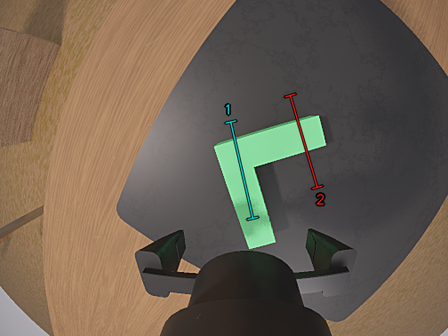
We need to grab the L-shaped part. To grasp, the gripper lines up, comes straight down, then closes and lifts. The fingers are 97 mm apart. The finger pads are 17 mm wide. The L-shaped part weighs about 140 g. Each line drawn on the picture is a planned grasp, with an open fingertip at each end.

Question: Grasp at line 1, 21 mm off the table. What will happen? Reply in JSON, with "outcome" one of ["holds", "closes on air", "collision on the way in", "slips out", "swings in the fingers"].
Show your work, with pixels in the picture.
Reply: Open fingertips: (230, 122) and (252, 218)
Way in: a finger hits the L-shaped part at (261, 221).
Answer: {"outcome": "collision on the way in"}
